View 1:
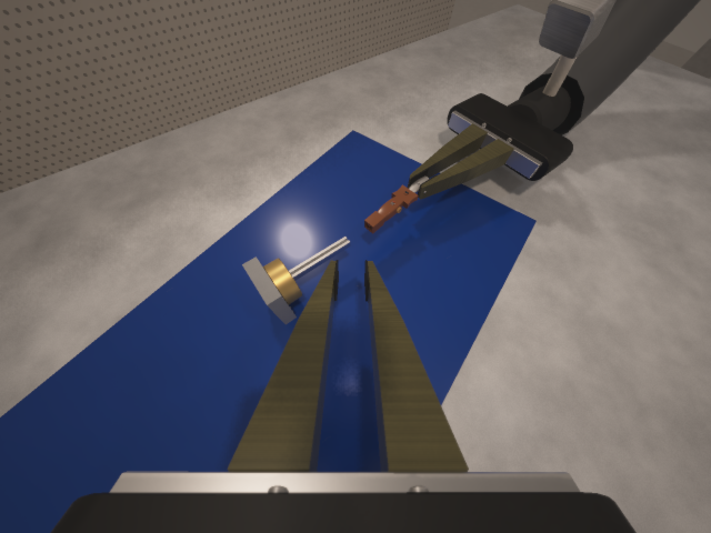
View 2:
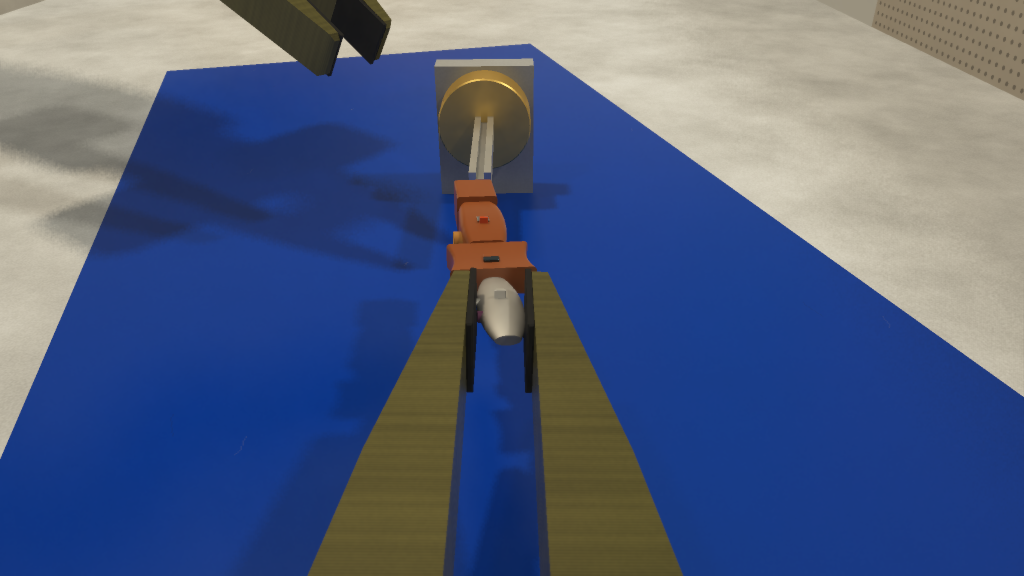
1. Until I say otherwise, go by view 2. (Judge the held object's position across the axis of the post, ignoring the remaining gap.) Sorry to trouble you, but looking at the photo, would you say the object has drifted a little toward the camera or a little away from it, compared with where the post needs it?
toward
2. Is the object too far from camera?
No
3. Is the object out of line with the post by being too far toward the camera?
Yes
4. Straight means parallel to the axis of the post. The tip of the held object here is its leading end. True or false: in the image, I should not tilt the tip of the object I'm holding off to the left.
True
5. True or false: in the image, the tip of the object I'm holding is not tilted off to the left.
False
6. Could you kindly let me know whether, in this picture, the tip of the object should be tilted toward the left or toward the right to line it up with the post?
The tip should be tilted toward the right.
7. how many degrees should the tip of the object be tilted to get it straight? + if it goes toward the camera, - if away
+4.2°
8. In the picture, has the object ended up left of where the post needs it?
Yes
